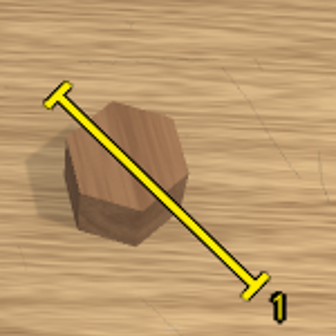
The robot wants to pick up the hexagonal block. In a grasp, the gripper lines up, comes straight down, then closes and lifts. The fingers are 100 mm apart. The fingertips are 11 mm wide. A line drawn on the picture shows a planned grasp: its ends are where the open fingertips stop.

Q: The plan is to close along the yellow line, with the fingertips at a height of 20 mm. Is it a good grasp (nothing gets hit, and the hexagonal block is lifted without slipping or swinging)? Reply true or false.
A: true
